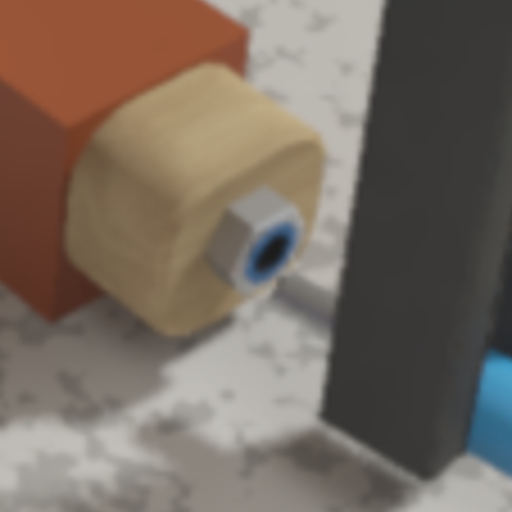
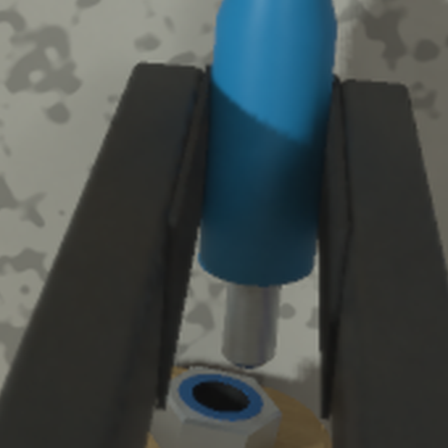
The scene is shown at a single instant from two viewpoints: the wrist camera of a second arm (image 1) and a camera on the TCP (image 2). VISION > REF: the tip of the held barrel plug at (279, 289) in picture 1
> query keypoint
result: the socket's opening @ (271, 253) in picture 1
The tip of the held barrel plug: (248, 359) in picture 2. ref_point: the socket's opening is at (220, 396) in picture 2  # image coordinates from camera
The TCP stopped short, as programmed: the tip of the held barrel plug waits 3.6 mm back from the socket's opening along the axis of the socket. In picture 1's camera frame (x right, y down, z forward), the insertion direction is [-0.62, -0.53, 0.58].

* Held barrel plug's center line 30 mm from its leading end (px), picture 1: (493, 410)
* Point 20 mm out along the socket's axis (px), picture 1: (394, 344)
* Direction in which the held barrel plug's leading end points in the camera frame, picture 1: [-0.73, -0.46, 0.50]
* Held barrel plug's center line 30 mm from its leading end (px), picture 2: (272, 82)
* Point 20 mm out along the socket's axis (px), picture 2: (266, 219)
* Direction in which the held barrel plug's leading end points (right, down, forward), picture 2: [-0.11, 0.96, 0.25]
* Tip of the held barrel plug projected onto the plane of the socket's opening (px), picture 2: (240, 389)
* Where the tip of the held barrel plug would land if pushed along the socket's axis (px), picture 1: (258, 273)

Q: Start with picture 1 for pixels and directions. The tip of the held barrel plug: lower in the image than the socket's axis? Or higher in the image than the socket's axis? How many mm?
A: Lower, 2.9 mm

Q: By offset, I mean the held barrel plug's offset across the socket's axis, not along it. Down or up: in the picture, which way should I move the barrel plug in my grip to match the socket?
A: up

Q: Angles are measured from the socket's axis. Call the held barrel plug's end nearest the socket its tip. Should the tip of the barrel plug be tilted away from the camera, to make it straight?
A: Yes

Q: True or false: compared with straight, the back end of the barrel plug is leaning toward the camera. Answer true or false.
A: false

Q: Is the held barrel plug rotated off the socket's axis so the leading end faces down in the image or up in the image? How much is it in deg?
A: Down, 6.8 deg

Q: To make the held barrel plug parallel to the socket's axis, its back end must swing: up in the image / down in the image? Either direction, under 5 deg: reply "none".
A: Down
